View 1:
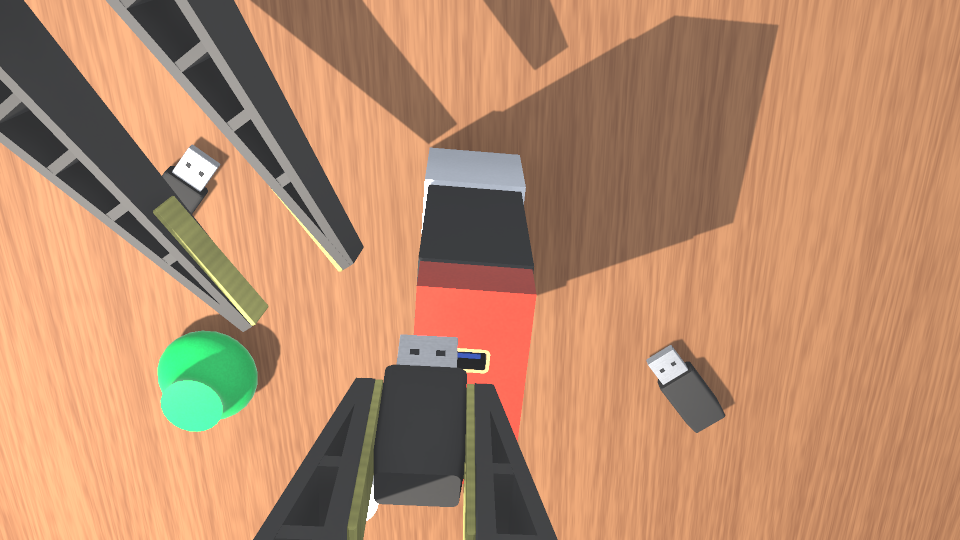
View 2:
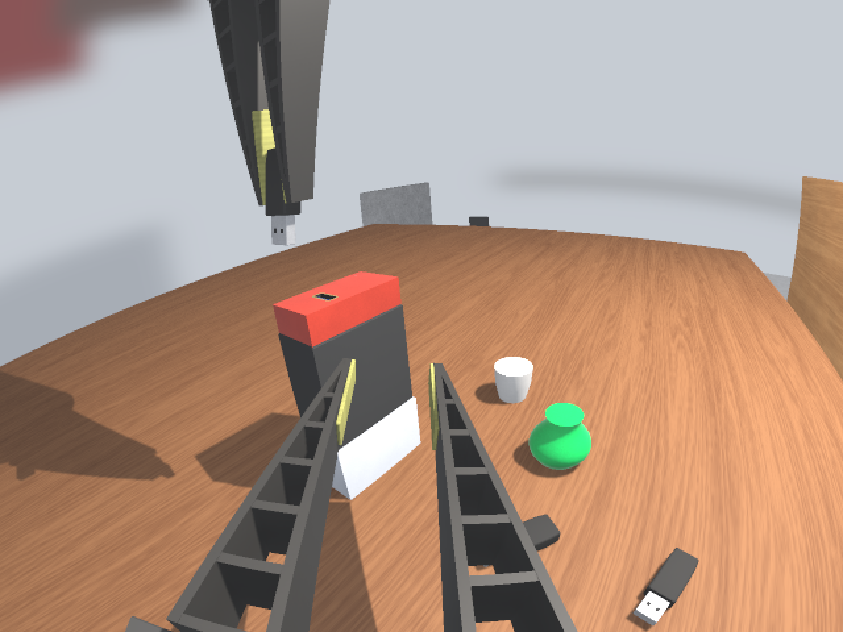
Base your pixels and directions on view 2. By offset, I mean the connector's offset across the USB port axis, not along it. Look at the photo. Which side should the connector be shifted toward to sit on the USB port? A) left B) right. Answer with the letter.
B
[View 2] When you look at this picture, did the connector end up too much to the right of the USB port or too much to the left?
left
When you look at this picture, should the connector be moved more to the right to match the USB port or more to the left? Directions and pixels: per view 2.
right
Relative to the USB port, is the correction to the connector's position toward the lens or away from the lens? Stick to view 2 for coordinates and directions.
Away from the lens
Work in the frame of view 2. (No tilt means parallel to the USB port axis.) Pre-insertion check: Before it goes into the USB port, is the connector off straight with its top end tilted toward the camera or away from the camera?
Its top end is tilted 5° away from the camera.
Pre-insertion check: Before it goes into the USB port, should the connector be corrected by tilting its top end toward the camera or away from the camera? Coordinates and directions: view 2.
Its top end should be tilted 5° toward the camera.
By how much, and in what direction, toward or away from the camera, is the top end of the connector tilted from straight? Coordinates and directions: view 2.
5° away from the camera
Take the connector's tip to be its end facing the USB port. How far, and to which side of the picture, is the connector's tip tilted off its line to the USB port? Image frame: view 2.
8° to the left
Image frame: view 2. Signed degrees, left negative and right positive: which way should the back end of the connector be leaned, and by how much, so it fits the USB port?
-8°
